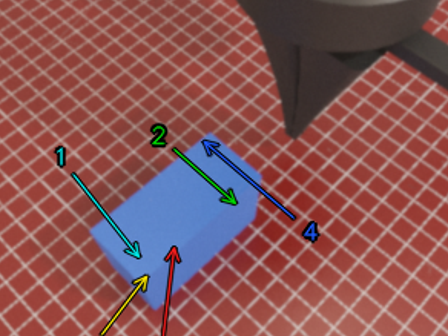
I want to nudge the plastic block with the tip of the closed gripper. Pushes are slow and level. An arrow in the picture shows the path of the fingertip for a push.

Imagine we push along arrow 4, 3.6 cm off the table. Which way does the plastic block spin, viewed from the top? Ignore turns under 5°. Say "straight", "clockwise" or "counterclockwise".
counterclockwise
